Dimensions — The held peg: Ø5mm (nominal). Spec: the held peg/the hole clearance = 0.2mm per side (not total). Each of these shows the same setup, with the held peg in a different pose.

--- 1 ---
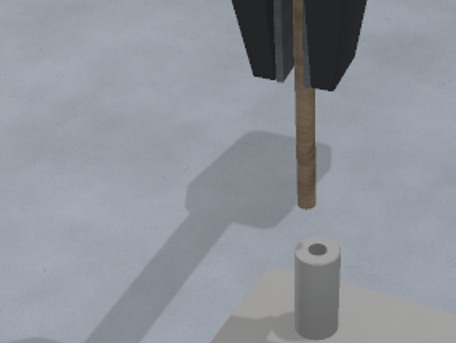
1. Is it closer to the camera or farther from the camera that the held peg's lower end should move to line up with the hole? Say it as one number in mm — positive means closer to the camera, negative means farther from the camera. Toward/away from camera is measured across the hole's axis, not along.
2.1
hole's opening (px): [317, 249]

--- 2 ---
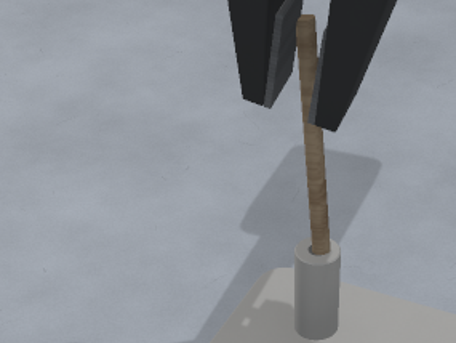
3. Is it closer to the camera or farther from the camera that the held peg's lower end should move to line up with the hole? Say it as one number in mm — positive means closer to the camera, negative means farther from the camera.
-1.3
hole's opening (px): [317, 249]

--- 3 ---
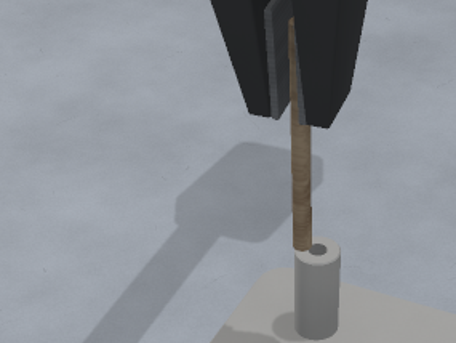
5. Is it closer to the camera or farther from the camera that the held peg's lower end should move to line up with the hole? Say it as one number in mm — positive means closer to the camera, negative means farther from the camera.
-7.8
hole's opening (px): [317, 249]

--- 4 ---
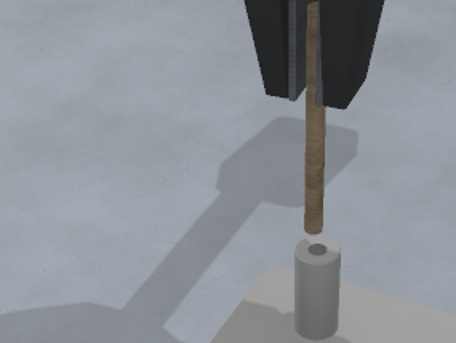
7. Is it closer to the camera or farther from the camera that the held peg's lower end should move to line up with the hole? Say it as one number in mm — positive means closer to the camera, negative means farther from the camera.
-1.2
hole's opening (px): [317, 249]

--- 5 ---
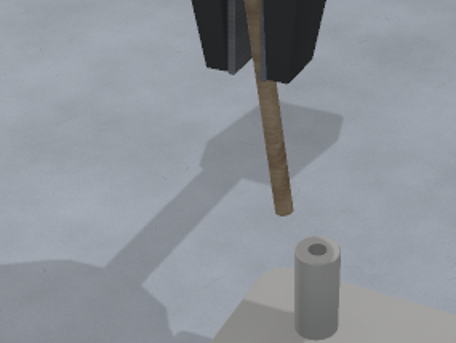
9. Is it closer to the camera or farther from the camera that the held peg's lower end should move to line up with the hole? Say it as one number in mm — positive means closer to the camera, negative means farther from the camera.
2.0
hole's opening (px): [317, 249]
